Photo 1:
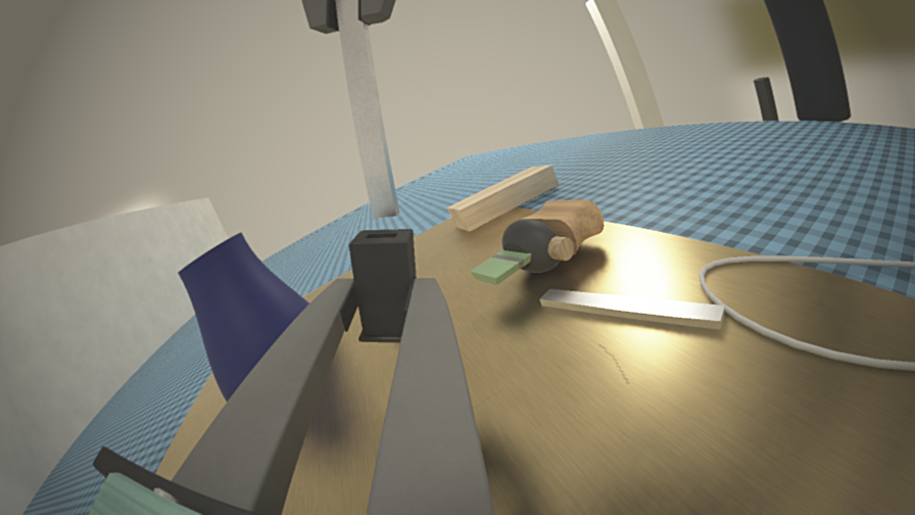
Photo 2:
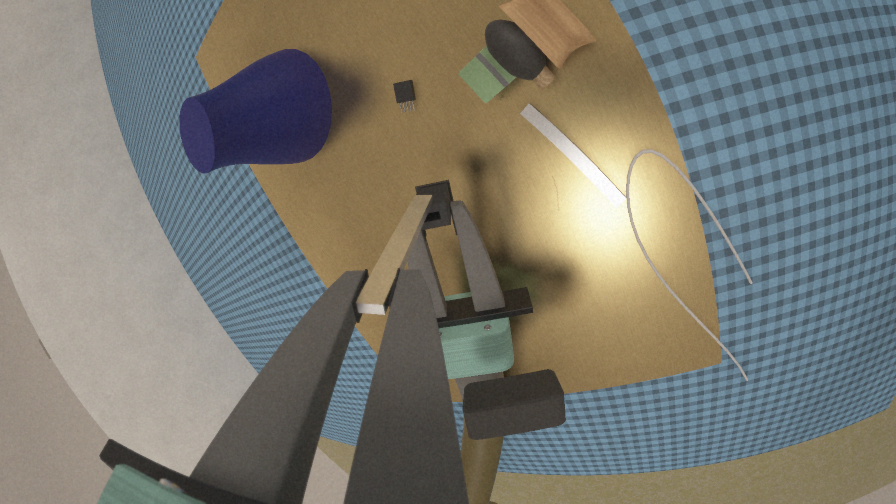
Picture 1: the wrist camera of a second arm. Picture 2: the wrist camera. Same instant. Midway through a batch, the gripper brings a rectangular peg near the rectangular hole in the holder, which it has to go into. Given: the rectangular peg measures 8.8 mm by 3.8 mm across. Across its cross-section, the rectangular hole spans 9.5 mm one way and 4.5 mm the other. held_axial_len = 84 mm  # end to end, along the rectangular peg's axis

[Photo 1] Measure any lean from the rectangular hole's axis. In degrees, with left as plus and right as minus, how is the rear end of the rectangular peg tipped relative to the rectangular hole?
+7°
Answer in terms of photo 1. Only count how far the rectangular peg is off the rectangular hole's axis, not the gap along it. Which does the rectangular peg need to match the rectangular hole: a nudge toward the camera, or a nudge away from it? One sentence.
It needs a nudge toward the camera.
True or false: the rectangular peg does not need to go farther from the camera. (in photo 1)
True
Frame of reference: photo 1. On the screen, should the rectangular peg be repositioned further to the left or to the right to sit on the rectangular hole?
It should be repositioned further to the left.
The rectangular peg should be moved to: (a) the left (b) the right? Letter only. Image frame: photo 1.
a
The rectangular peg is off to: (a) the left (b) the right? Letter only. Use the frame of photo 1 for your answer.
b
